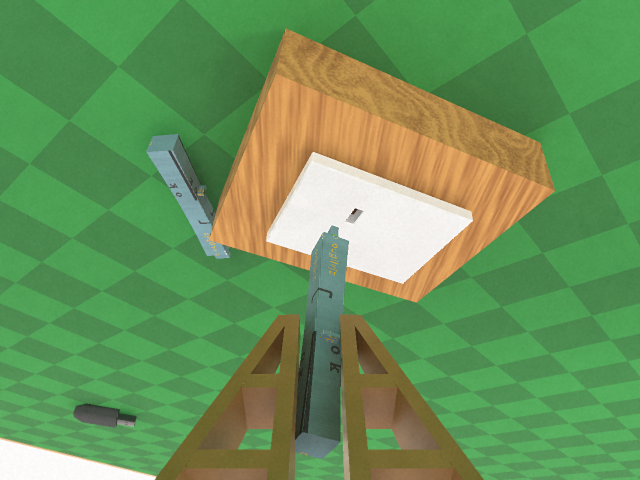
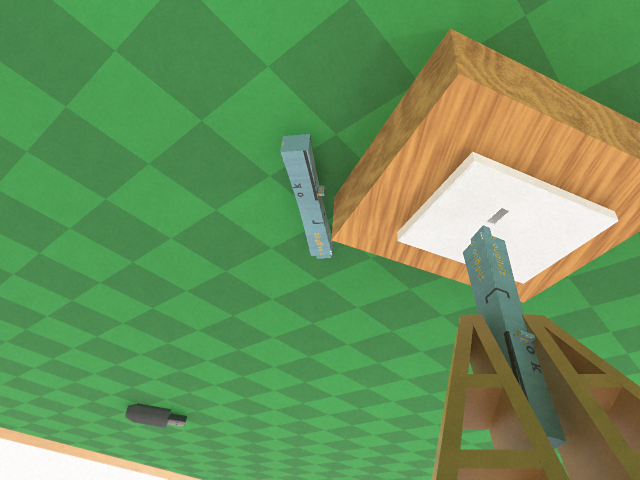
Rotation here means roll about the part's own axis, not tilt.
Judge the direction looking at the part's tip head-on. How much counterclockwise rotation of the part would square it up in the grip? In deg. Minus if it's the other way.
-22

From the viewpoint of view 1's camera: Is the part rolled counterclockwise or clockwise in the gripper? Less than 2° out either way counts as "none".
clockwise

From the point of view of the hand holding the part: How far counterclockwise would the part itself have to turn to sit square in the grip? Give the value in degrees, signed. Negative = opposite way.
22

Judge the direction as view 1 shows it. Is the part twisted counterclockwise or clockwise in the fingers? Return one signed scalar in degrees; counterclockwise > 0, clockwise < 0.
-22
